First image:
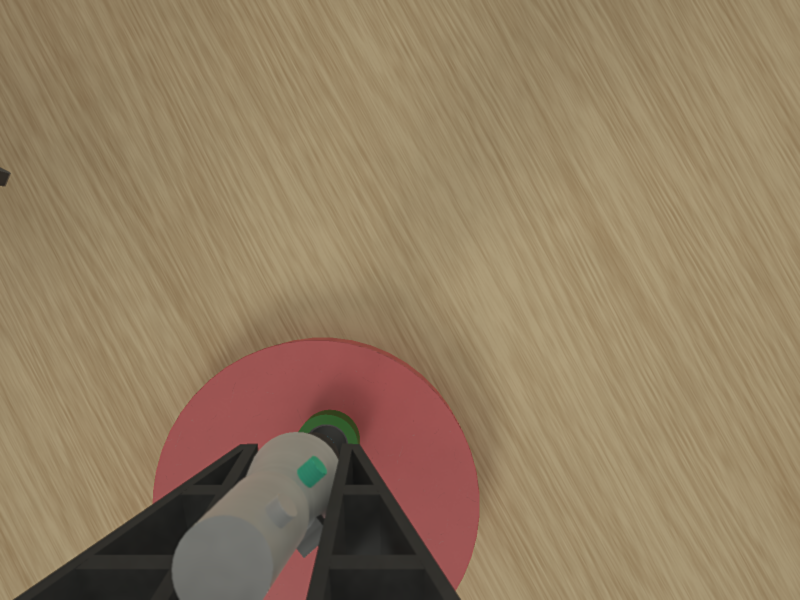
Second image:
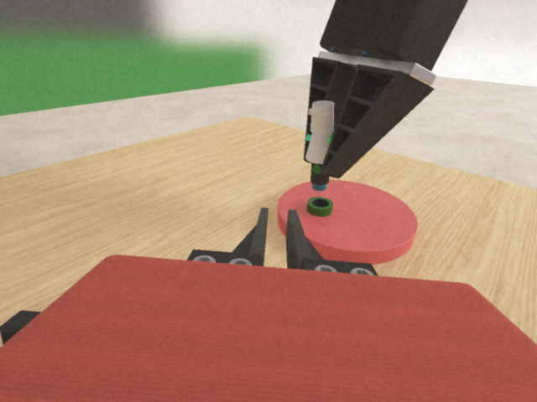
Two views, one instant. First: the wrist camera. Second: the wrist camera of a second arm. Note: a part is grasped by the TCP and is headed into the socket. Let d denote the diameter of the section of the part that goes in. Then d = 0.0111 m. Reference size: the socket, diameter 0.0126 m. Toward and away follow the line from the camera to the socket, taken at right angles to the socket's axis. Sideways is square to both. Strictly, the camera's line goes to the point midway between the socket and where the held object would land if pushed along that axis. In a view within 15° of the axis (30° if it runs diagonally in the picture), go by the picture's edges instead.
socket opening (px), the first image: (326, 446)
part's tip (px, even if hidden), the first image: (317, 453)
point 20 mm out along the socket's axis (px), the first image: (312, 471)
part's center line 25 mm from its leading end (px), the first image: (294, 481)
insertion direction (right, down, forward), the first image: [0.00, 0.02, 1.00]
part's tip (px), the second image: (319, 187)
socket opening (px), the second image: (320, 202)
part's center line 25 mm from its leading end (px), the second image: (320, 156)
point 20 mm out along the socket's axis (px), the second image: (323, 179)
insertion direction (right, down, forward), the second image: [-0.03, 0.87, 0.49]
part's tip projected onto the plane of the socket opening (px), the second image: (317, 203)
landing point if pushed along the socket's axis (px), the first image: (326, 438)

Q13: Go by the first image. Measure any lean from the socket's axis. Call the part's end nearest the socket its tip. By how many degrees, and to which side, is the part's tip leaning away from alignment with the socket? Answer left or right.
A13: 3 degrees, right

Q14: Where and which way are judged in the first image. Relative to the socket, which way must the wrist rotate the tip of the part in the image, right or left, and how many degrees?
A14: Left, 3 degrees

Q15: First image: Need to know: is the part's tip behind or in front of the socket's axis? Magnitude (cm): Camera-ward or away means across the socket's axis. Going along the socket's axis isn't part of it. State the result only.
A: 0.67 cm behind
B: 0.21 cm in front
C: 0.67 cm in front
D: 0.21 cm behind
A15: B

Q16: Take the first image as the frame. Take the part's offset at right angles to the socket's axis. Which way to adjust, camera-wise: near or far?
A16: Far.

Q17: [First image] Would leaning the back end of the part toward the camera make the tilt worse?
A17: Yes

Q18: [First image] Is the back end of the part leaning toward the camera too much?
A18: Yes
